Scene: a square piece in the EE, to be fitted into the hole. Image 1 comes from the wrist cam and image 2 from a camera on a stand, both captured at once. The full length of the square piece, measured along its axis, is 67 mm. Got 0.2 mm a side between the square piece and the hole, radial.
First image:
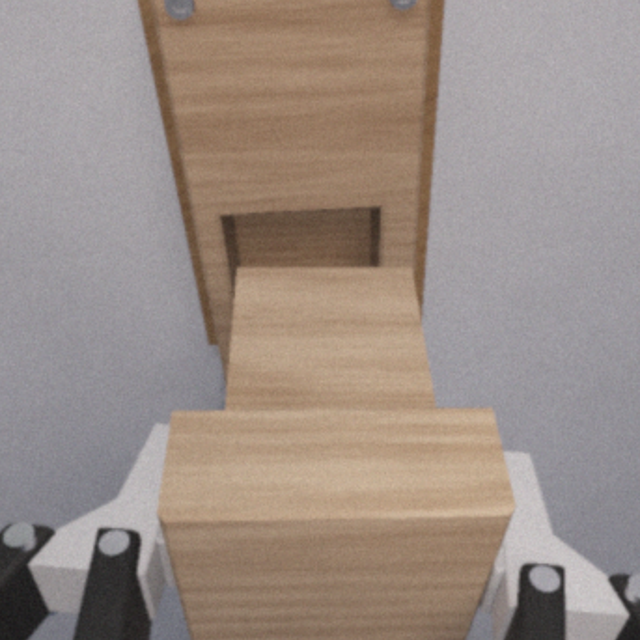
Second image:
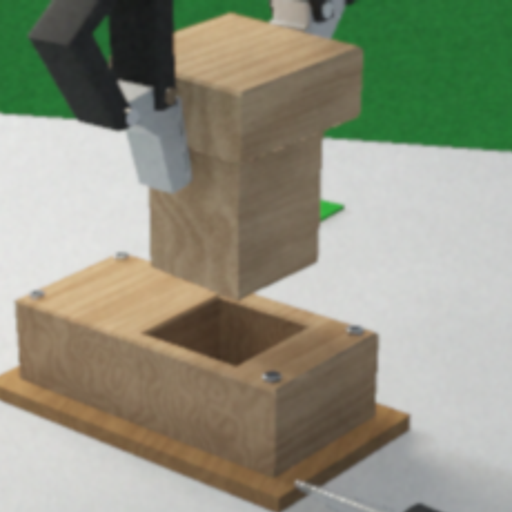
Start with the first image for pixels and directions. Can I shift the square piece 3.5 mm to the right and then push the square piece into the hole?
No. That move goes the wrong way. Roll the square piece 3 deg anticlockwise, as seen from its tail end. Move the square piece 3.5 mm to the left. Then slide it straight in.

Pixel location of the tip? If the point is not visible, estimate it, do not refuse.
(323, 328)

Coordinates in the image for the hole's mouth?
(305, 278)

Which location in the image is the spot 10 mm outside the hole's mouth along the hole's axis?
(306, 304)

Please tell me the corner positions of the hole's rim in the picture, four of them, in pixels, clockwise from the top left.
(219, 218), (381, 209), (379, 330), (239, 338)

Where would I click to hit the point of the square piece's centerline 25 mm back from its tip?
(326, 410)

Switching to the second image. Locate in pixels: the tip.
(234, 267)

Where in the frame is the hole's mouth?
(227, 328)

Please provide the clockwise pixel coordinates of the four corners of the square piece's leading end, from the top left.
(154, 269), (230, 235), (313, 265), (237, 301)

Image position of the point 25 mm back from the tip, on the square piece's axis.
(234, 189)

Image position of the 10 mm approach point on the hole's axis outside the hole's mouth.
(227, 298)

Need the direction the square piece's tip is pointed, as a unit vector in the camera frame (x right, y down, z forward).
[0.03, 0.82, 0.58]

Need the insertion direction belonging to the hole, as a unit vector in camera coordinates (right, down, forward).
[0.04, 0.83, 0.55]

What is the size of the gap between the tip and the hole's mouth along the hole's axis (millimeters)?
19.3

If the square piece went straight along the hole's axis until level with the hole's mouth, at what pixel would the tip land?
(234, 324)

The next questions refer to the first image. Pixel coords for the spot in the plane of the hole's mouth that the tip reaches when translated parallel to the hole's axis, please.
(319, 277)
